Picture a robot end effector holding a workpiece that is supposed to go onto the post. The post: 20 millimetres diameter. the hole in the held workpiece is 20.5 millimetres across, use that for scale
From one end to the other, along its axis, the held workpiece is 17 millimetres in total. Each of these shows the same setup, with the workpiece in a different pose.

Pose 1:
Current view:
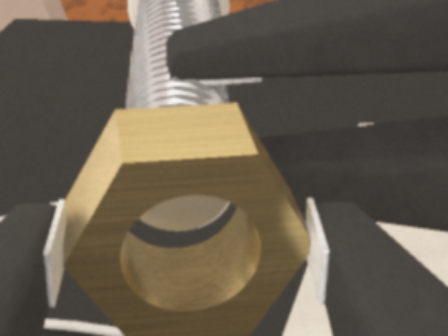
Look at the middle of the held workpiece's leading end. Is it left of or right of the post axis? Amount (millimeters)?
0.2 mm right

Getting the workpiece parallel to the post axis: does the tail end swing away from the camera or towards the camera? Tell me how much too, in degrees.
3° away

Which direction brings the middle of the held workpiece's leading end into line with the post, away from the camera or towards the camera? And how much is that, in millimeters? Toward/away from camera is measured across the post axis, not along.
0.0 mm
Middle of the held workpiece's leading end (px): [177, 196]
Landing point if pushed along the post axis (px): [177, 186]

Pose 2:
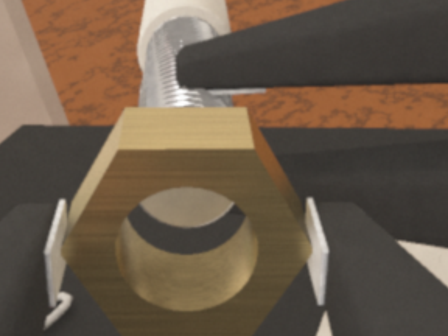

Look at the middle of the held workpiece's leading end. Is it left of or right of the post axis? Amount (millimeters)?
0.0 mm

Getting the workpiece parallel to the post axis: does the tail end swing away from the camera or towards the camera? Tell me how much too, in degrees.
0°

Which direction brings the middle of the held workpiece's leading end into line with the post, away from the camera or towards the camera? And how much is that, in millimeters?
0.0 mm
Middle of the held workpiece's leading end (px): [186, 200]
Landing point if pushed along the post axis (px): [186, 179]

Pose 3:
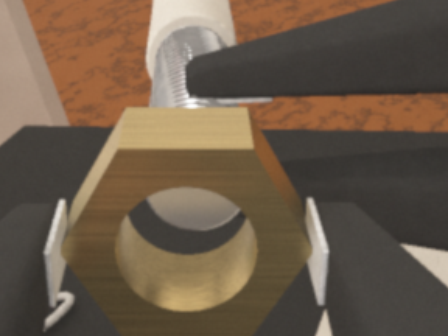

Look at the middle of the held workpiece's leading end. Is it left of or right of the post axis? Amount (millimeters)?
1.6 mm left

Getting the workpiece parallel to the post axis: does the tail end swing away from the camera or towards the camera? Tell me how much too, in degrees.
0°

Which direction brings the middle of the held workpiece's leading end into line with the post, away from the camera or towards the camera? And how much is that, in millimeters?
3.9 mm away
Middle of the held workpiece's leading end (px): [187, 200]
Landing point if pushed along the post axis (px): [187, 165]
